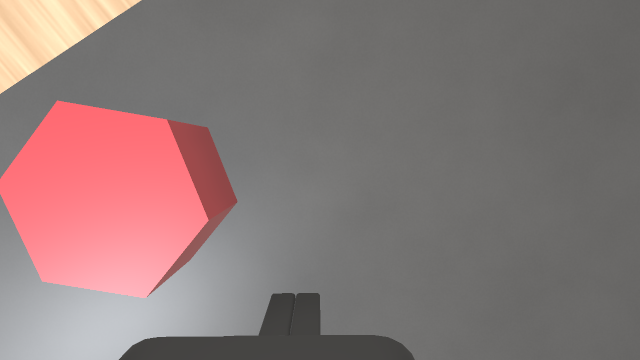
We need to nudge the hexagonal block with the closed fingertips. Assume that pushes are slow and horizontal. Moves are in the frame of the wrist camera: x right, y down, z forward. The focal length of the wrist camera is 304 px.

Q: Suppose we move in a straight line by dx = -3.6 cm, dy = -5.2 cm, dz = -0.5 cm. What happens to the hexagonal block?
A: It slides, and turns counterclockwise by about 30° (seen from above).

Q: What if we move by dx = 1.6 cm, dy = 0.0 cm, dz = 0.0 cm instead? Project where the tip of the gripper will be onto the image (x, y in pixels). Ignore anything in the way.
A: (337, 310)

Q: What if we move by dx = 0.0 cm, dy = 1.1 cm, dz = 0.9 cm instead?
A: (297, 326)
